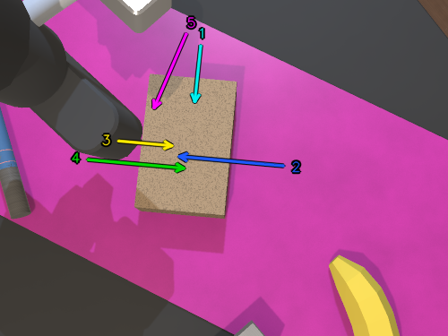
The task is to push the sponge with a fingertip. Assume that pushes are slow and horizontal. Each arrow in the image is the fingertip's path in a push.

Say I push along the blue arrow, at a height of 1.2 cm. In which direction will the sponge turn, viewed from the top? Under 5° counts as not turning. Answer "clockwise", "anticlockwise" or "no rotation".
clockwise
